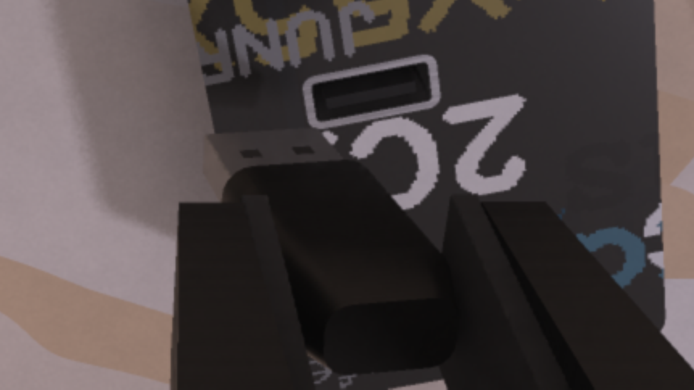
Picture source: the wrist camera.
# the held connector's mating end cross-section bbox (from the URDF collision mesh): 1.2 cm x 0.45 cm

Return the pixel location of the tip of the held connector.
(260, 150)
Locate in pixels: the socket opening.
(371, 92)
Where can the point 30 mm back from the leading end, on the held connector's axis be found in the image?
(363, 296)
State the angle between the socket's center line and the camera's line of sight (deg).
34°
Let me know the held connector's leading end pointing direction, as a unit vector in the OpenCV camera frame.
[-0.15, -0.26, 0.96]
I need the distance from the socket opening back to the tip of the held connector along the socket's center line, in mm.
7 mm
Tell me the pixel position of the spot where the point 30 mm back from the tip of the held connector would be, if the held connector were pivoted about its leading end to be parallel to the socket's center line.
(312, 355)
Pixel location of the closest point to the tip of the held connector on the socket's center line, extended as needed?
(387, 129)
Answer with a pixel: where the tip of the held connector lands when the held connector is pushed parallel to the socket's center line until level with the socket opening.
(250, 112)
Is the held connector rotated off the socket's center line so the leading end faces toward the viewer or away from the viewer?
away
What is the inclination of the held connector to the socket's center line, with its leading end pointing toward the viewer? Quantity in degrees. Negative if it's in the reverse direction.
-7
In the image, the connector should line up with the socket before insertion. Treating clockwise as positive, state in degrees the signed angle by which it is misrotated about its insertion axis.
+13°
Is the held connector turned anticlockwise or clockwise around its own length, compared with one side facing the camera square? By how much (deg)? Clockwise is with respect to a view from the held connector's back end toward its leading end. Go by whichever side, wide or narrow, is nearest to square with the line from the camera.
clockwise, 34°
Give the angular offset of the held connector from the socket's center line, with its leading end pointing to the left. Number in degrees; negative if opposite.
10
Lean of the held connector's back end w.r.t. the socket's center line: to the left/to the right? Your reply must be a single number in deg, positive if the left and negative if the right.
-10
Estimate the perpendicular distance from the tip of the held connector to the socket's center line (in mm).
13 mm
